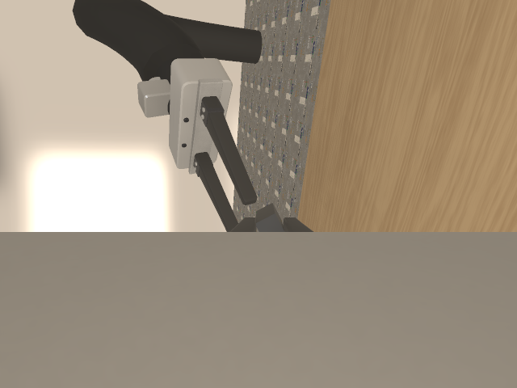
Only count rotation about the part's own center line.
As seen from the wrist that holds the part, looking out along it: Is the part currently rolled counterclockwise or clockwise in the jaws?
counterclockwise
